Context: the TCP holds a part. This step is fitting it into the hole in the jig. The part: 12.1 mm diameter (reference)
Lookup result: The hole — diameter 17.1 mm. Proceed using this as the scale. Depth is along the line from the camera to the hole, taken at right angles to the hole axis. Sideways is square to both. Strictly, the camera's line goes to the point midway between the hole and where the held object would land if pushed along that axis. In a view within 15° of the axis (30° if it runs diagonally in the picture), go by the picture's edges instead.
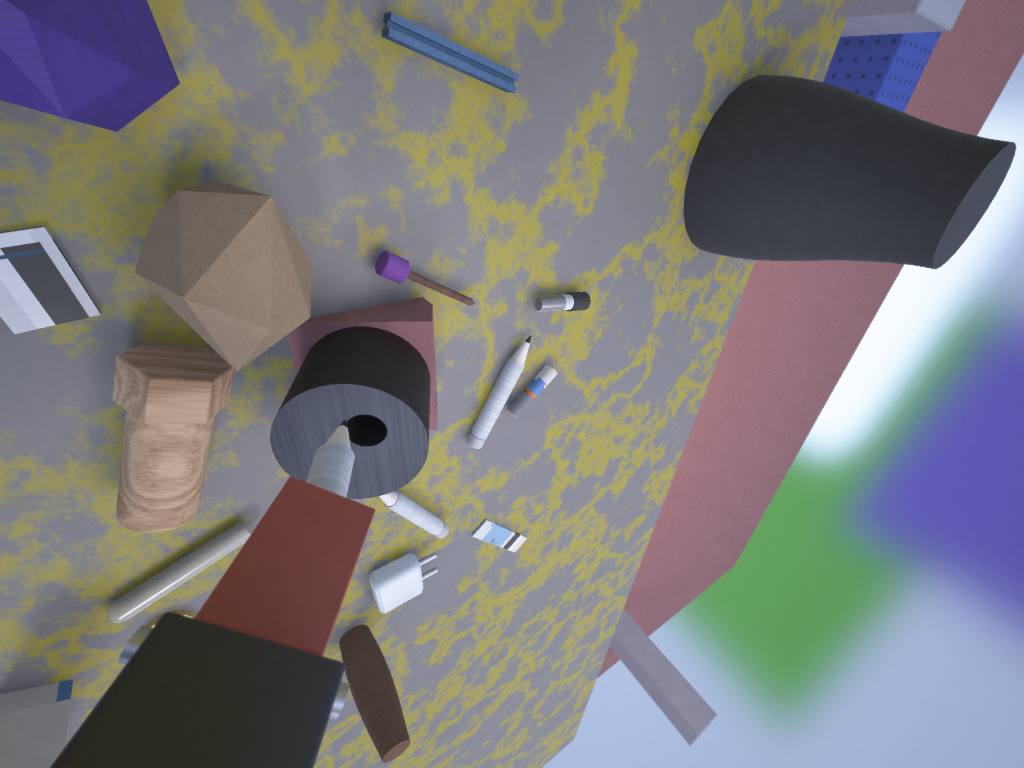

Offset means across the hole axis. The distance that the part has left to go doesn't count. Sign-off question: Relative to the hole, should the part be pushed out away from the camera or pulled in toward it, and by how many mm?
Out away from the camera, 13.5 mm

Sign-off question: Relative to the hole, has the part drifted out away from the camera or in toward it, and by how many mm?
In toward the camera, 13.5 mm

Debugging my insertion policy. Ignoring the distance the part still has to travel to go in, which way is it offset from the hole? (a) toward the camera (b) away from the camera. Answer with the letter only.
a

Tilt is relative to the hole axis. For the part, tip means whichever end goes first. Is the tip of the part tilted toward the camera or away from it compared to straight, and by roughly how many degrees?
Away from the camera, 3°

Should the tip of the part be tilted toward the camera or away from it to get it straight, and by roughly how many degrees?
Toward the camera, 3°

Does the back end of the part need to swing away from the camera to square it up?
Yes

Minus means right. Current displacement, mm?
8.4 mm

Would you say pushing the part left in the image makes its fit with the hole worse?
Yes

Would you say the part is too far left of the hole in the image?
Yes
